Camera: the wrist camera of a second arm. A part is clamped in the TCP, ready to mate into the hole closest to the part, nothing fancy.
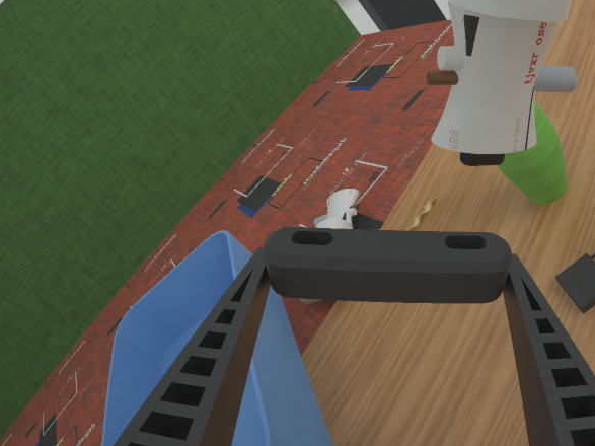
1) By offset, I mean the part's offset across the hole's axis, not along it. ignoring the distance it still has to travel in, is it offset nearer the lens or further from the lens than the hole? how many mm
further from the lens, 1.7 mm

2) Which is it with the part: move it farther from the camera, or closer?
Move it closer to the camera, 1.7 mm.

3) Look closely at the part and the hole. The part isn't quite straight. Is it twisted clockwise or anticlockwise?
anticlockwise

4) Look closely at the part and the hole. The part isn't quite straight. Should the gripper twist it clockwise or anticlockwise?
clockwise

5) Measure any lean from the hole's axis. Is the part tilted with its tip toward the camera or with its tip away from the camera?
It's tilted 7° with its tip toward the camera.

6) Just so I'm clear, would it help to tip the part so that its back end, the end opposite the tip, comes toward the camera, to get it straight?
Yes

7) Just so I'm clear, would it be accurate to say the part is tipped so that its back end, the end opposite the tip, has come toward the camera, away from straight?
No
